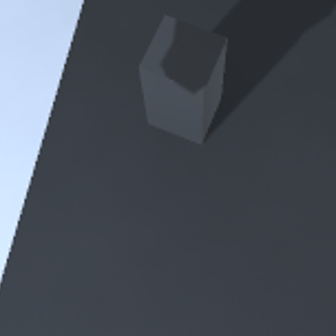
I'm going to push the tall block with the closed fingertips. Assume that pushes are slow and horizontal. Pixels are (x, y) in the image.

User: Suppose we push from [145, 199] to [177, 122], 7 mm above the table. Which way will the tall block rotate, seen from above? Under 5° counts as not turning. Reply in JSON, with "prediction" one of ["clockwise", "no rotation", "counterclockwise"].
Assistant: {"prediction": "no rotation"}
